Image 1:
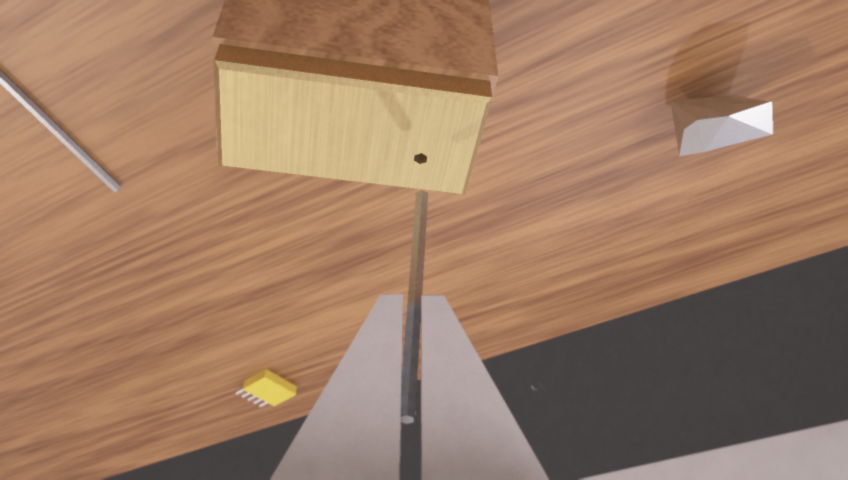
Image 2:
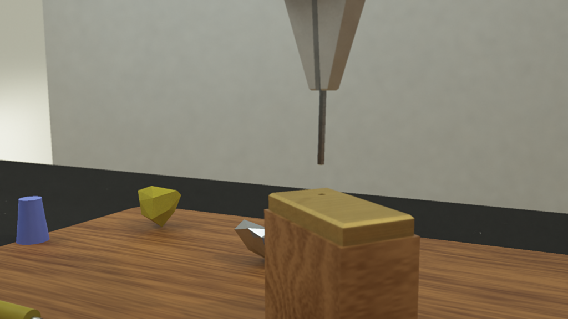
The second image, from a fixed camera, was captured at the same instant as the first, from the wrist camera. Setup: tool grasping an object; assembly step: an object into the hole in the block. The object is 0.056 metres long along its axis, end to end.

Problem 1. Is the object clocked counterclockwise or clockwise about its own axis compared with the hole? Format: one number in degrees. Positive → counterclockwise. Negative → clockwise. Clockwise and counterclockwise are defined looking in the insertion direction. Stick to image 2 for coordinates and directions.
8
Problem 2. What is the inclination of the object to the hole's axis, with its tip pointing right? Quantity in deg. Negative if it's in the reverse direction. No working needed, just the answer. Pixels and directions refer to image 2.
-1
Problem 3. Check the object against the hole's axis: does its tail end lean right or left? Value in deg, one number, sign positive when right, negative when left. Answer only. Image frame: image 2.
1
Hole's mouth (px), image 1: (420, 158)
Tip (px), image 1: (422, 194)
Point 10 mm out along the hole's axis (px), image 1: (420, 188)
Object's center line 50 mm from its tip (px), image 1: (408, 387)
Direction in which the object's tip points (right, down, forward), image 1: [0.05, -0.72, 0.69]
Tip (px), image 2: (320, 164)
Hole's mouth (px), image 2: (321, 194)
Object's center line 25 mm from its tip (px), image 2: (322, 104)
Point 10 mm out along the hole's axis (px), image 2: (321, 170)
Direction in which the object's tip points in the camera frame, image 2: [-0.02, 0.98, 0.17]
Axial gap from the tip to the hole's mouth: 0.0126 m
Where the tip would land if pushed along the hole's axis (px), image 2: (320, 194)
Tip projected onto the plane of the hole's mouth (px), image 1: (422, 157)
